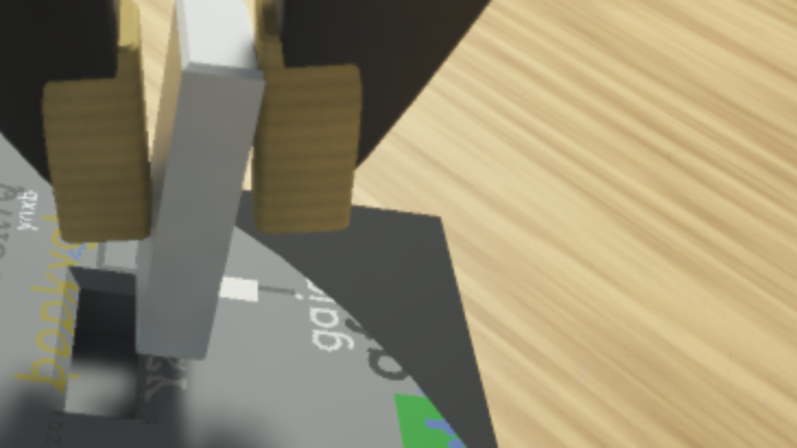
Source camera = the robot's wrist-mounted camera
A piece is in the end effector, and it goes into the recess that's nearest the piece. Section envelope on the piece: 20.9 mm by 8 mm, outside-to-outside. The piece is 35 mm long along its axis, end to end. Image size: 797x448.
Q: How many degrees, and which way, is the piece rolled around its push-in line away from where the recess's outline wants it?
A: 2° counterclockwise.

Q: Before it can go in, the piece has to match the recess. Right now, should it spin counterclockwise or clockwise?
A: clockwise

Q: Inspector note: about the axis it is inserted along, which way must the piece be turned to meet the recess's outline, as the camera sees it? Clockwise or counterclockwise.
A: clockwise

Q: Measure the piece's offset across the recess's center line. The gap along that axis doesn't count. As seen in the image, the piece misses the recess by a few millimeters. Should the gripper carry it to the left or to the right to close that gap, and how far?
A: To the left, 6.3 mm

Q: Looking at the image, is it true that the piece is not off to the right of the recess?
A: No

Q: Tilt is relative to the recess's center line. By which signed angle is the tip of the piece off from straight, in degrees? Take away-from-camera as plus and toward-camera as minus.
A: -8°

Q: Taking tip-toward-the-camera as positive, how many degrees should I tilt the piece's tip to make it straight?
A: -8 degrees

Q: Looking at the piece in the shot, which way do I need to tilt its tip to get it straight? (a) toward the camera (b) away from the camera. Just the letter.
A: b

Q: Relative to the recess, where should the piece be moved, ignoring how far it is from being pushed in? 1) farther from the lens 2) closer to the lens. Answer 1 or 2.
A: 2

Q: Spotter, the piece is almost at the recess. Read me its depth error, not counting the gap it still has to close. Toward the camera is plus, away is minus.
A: -2.4 mm
